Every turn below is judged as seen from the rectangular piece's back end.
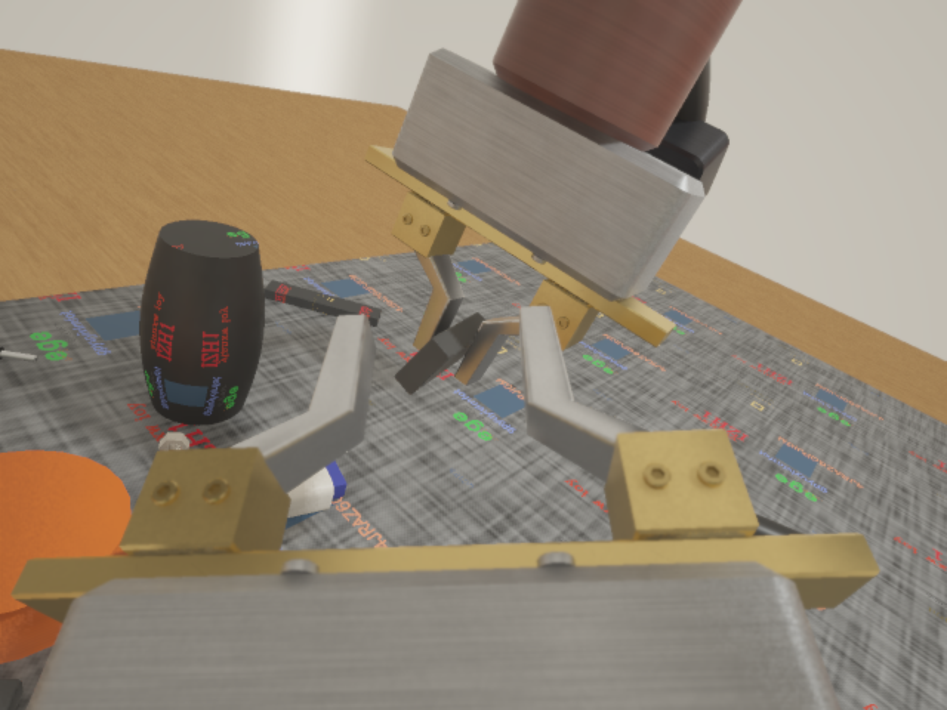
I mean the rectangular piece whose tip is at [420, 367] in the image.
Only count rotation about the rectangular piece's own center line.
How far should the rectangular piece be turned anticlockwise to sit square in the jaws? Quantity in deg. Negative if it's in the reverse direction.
-18
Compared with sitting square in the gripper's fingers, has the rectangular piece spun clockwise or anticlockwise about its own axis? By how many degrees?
anticlockwise, 18°
